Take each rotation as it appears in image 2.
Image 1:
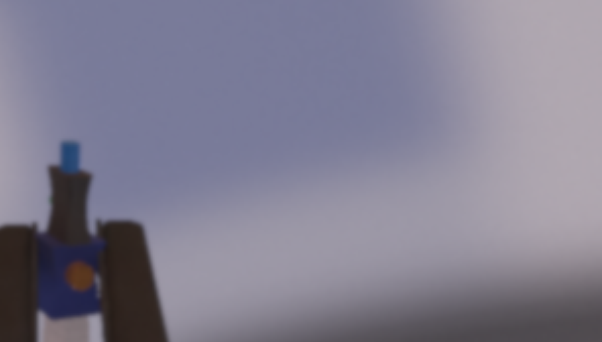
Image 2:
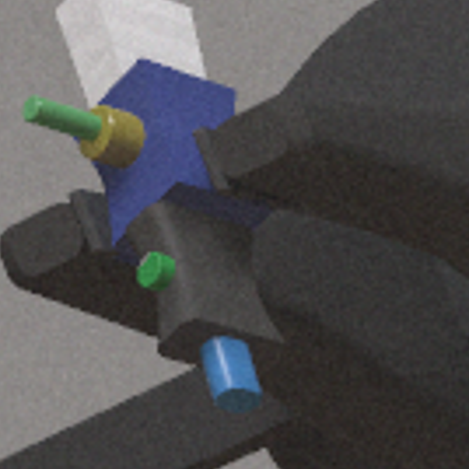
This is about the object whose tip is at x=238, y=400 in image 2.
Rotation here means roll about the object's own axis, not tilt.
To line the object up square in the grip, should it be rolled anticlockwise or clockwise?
Clockwise

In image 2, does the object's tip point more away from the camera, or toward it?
Toward

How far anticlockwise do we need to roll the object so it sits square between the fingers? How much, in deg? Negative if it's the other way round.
-22.8
